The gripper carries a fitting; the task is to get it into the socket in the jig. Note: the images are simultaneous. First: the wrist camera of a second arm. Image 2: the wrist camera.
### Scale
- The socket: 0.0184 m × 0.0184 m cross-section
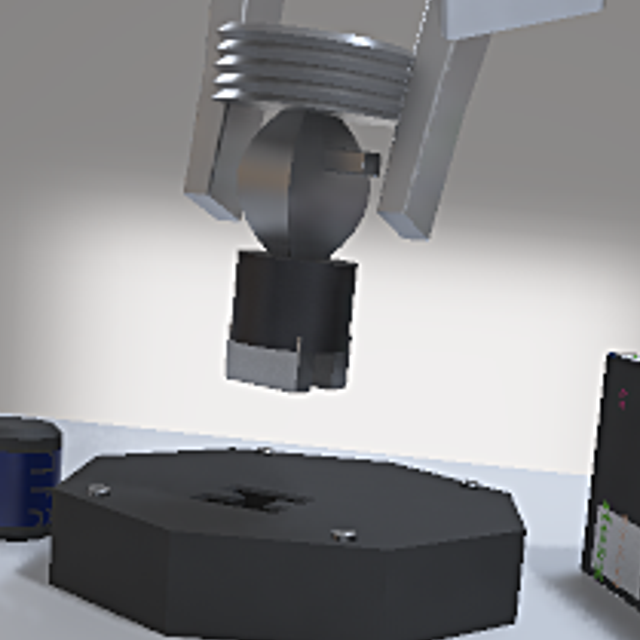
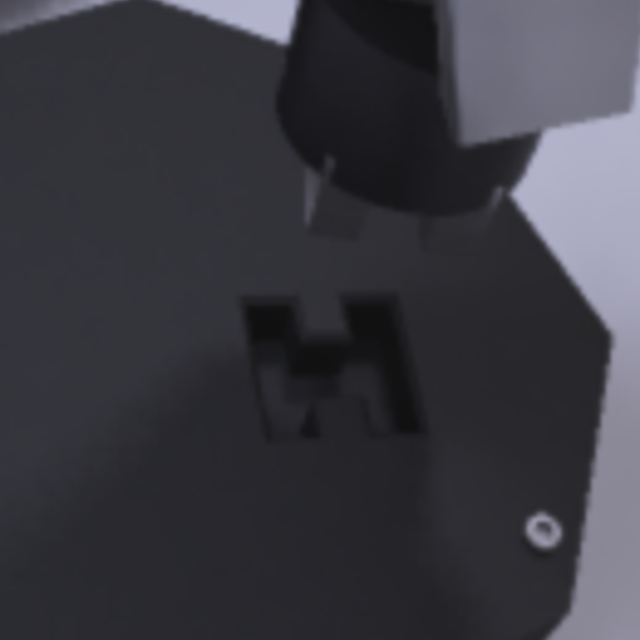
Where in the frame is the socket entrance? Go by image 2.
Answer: (334, 364)

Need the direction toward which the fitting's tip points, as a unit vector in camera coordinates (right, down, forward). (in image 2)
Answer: [-0.28, 0.40, 0.87]

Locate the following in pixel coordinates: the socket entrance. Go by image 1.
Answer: (254, 498)

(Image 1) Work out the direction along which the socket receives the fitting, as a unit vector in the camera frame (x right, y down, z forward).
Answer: [-0.10, 0.98, 0.20]

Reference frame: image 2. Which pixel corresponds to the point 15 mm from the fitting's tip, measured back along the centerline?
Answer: (422, 77)

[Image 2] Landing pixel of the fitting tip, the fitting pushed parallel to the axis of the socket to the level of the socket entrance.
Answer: (338, 320)

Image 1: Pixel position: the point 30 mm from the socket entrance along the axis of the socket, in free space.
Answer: (264, 357)

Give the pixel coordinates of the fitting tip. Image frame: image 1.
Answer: (285, 384)

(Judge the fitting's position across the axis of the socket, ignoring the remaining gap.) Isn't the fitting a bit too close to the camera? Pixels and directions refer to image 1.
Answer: Yes

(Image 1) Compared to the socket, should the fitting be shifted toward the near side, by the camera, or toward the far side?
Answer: Toward the far side, 4.4 mm.

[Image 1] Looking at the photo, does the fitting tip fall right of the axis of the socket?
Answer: yes

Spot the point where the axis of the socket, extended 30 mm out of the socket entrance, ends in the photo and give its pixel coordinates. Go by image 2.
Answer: (392, 202)

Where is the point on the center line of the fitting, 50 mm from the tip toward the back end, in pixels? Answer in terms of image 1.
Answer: (311, 134)

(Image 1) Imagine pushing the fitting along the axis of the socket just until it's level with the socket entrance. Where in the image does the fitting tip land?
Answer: (276, 504)

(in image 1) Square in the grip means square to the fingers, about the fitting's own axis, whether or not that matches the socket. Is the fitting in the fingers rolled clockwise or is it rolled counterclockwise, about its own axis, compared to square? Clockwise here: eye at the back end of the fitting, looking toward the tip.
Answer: clockwise

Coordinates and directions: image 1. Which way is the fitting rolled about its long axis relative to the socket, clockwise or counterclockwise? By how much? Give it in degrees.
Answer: clockwise, 9.7°

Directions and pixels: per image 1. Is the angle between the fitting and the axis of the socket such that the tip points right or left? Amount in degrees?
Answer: left, 1.5°

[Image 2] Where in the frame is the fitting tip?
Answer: (386, 182)
